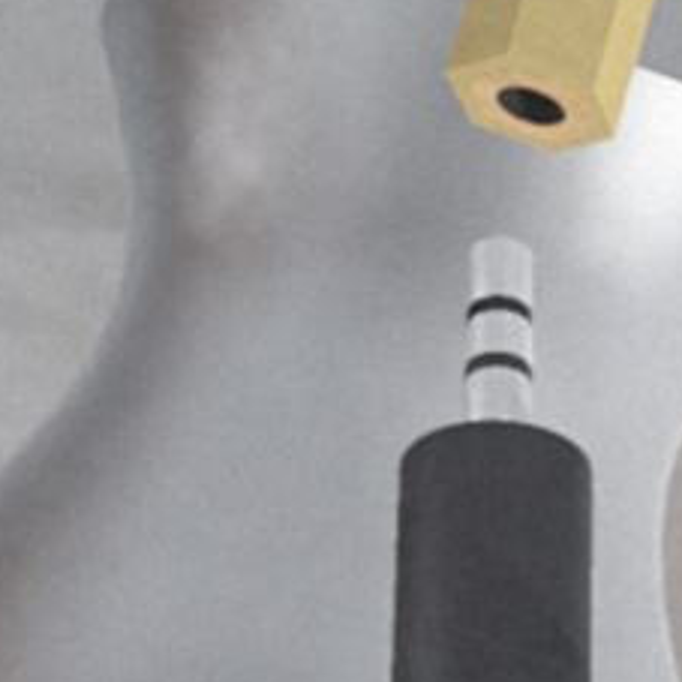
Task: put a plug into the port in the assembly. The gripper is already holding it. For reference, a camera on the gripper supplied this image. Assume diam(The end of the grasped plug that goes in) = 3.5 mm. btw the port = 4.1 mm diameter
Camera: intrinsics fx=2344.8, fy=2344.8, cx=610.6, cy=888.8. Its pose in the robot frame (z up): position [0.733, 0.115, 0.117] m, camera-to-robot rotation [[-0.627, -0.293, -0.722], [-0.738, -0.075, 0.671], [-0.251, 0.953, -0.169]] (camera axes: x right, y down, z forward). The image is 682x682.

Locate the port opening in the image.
[530, 105]
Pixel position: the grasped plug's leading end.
[500, 249]
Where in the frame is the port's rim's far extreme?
[526, 122]
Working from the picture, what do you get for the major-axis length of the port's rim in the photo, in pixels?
74 px
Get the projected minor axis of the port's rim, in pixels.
35 px
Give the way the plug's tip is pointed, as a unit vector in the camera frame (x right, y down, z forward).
[0.00, -0.93, 0.36]
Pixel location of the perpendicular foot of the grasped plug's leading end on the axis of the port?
[485, 265]
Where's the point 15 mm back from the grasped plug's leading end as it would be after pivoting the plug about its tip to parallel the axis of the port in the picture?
[427, 504]
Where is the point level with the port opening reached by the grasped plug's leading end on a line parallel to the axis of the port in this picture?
[546, 86]
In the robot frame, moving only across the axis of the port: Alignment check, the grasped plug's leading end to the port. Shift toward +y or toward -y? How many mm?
+y, 2.4 mm
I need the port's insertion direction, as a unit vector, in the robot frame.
[0.00, 0.00, -1.00]
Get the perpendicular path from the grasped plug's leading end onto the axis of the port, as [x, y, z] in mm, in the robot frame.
[-1.3, 2.4, 0.0]
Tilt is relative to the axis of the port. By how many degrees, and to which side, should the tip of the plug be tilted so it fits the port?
12° to the right
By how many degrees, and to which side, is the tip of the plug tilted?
12° to the left
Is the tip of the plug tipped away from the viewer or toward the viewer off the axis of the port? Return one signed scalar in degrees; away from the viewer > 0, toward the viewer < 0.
+14
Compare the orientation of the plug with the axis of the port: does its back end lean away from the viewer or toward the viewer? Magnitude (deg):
Toward, 14°
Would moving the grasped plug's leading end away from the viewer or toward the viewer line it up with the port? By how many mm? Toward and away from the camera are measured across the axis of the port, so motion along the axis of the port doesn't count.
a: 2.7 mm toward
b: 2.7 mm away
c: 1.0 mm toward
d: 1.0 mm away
b
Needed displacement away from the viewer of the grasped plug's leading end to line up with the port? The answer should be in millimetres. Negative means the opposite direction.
+2.7
